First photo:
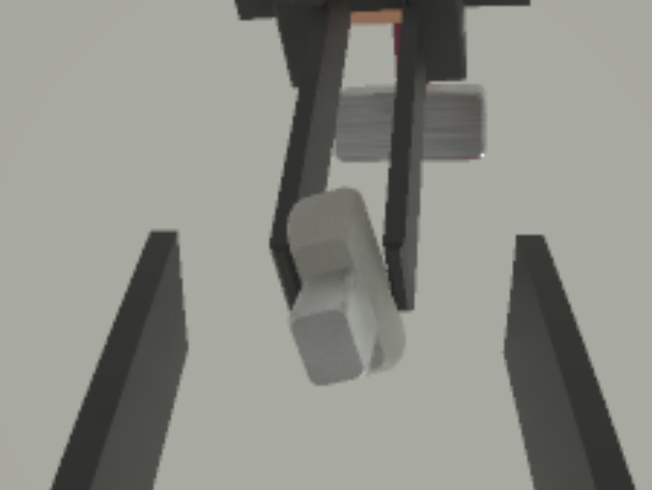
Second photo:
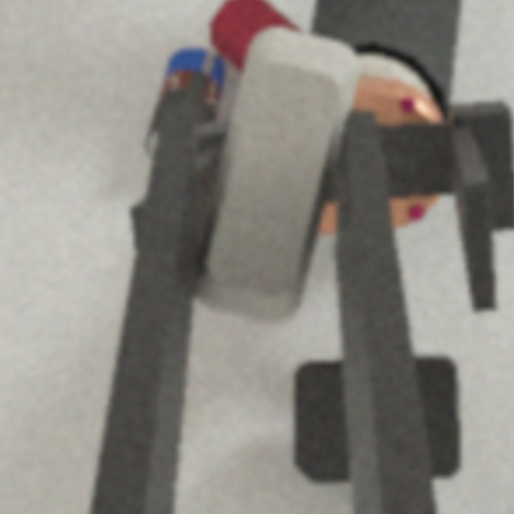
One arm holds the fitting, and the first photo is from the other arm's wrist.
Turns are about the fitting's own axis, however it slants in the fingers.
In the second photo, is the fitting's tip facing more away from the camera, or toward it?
Away
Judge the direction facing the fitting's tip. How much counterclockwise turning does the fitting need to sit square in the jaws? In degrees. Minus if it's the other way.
-13
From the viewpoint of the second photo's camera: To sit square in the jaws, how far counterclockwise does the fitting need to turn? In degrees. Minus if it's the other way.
13
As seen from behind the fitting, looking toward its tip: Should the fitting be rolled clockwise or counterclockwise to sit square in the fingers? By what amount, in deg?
Counterclockwise, 13°
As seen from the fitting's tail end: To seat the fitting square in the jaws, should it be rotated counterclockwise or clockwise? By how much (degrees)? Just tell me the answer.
Counterclockwise, 13°
